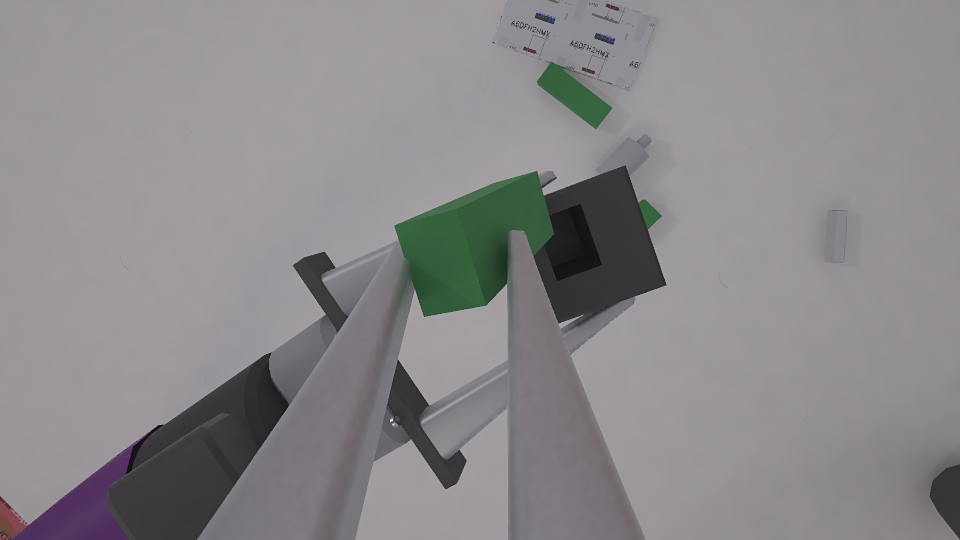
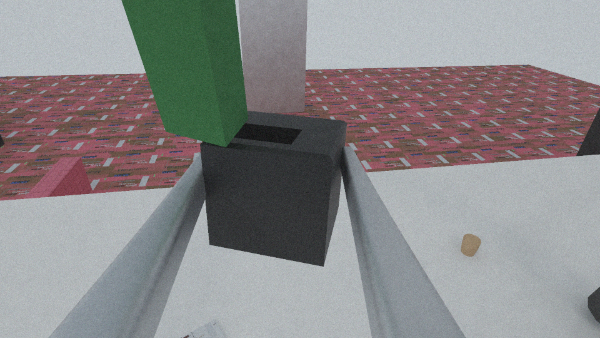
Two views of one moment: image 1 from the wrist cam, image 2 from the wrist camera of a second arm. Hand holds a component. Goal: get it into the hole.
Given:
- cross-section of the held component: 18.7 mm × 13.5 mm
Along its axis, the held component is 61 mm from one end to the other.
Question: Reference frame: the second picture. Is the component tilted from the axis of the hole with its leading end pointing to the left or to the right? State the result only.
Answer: right
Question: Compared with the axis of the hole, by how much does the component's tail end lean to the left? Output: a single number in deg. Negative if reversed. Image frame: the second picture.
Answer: 4.5
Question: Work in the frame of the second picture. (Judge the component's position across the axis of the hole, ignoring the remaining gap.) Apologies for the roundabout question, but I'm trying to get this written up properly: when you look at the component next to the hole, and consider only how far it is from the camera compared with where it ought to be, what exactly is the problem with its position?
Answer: It's too close to the camera
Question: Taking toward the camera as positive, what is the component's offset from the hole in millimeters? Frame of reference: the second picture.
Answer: 2.6 mm
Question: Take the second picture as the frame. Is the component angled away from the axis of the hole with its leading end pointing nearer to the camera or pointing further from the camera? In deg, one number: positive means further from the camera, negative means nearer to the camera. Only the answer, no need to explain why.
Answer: 19.3
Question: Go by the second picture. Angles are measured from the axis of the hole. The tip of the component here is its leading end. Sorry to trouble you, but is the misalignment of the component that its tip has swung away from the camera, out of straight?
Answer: Yes
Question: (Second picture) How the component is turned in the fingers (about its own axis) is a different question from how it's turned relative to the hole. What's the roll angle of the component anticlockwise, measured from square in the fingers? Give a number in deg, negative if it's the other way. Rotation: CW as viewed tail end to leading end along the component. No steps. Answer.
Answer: 18.1
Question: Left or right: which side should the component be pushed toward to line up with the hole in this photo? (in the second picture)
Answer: right
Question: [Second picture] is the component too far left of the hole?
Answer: yes
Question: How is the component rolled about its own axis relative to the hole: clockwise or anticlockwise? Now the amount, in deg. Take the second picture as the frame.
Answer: 5.3° clockwise
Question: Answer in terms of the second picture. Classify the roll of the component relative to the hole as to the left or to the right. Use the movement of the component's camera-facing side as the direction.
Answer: left
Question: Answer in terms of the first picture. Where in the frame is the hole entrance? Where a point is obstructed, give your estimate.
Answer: [568, 242]
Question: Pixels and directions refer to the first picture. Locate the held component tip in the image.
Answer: [523, 208]
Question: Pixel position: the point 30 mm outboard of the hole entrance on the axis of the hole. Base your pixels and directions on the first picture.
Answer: [583, 250]
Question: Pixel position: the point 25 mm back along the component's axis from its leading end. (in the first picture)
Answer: [497, 226]
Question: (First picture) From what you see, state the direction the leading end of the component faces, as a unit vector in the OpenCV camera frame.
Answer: [0.33, -0.28, 0.90]
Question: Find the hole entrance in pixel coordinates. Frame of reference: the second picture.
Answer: [266, 133]
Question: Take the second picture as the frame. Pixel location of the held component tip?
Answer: [208, 125]
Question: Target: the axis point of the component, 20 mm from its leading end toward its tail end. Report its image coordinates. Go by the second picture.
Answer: [193, 59]
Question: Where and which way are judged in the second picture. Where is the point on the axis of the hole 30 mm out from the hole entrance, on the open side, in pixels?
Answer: [265, 26]
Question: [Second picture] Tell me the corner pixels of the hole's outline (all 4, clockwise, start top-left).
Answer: [226, 136], [245, 123], [302, 129], [291, 144]
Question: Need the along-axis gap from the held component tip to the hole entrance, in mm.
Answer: 3.6
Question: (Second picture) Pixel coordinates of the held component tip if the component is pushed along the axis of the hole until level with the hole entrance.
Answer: [209, 137]
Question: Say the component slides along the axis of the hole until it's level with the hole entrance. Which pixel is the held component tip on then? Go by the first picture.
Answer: [523, 208]
